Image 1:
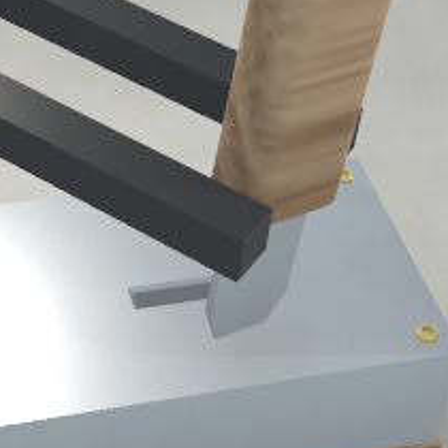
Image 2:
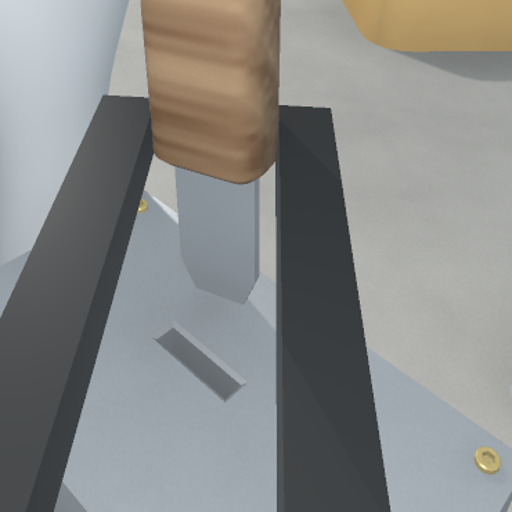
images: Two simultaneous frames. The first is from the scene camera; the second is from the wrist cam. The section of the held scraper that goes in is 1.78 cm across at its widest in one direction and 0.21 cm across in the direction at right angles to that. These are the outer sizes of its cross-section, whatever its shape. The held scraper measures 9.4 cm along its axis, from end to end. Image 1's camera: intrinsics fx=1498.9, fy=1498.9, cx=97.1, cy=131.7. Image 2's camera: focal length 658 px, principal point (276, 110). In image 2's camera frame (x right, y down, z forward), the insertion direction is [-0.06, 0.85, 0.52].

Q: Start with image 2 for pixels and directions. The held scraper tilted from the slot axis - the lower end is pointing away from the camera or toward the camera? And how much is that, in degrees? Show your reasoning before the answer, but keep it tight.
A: Lower end at (220, 294)
50 mm back along its center line: (213, 89)
If it were straight, that would be at (224, 95)
The difference has a component of 6.1 px away from the camera
At about 2.77 px/mm, that's 6.1 / 2.77 = 2.2 mm
Its top leans asin(2.2 / 50) = 3° that way, so its lower end points toward the camera
So: Toward, 3 degrees
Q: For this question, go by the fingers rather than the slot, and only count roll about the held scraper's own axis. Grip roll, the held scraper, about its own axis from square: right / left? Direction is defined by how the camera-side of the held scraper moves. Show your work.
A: Across its lower end, its midline runs from (197, 285) to (244, 303)
Square in the fingers, that would run from (193, 294) to (247, 294)
So it's rolled about 26° left
So: Left
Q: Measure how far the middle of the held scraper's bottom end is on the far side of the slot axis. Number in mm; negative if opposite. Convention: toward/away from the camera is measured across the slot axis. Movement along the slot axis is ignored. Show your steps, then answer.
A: Image 2: lower end at (220, 294), slot at (197, 358)
Image 1: lower end at (239, 328), slot at (182, 291)
Let g be the gap along the axis, d the offset away from image 2's camera, and s the offset to the right in image 2
s ≈ 4.6 mm
In image 2 it looks 12.8 mm out along the axis: 0.62 g + 0.79 d - 0.02 s = 12.8
In image 1 it looks -5.8 mm out along the axis: 0.69 g - 0.28 d - 0.67 s = -5.8
Solving: g = 2.0 mm, d = 14.7 mm
So: 14.7
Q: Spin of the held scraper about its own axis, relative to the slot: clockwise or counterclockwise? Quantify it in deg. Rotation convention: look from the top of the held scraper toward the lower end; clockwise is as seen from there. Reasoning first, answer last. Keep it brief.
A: Across its lower end, its midline runs from (197, 285) to (244, 303)
Matched to the slot, that would run from (201, 281) to (239, 308)
So it's rolled about 16° counterclockwise
So: Counterclockwise, 16 degrees
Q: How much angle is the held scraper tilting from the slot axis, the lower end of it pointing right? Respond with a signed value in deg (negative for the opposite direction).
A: 2
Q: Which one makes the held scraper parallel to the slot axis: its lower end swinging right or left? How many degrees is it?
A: Left, 2 degrees
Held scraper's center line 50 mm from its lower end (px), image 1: (286, 136)
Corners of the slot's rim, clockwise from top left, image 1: (132, 290), (226, 276), (232, 292), (137, 305)
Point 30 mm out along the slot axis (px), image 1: (196, 183)
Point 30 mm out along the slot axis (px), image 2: (197, 246)
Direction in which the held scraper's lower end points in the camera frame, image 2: [-0.02, 0.88, 0.48]
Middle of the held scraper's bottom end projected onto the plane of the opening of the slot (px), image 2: (220, 301)
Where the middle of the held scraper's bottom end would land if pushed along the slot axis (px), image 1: (238, 335)
